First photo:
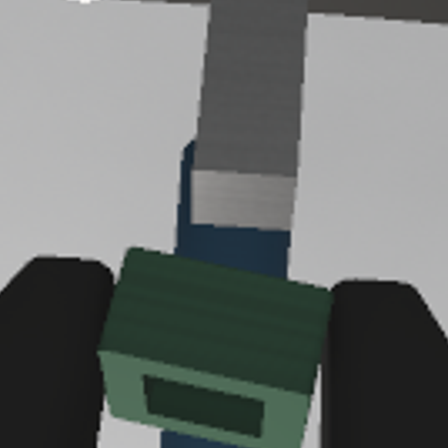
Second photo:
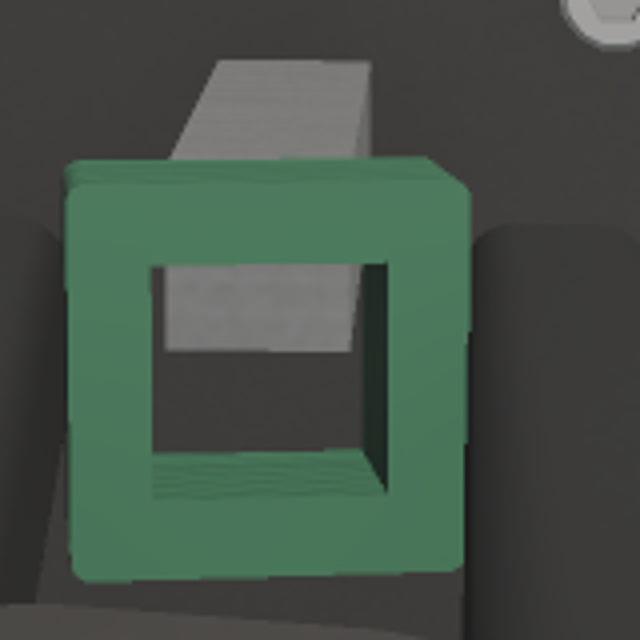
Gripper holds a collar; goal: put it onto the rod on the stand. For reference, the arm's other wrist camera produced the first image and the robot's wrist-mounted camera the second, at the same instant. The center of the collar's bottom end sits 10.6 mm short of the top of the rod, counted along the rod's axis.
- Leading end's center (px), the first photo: (228, 305)
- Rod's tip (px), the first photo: (243, 200)
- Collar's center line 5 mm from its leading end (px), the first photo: (214, 363)
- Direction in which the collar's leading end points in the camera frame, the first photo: [0.21, -0.91, 0.36]
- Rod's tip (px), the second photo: (257, 261)
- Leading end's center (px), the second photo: (252, 344)
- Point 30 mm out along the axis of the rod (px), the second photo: (200, 452)
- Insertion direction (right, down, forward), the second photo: [0.01, -0.26, 0.96]
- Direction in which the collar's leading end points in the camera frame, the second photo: [-0.15, -0.18, 0.97]
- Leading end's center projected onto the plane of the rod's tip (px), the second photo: (268, 285)
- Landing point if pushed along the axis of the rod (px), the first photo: (238, 193)

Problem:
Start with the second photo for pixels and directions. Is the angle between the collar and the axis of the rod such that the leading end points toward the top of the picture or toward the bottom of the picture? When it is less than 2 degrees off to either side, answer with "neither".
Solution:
Down

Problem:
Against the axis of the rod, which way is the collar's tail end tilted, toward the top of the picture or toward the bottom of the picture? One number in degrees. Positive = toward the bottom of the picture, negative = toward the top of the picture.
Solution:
-5.0

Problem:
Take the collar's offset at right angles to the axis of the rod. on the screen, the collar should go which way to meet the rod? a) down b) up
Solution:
b

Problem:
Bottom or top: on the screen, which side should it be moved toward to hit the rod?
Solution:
top
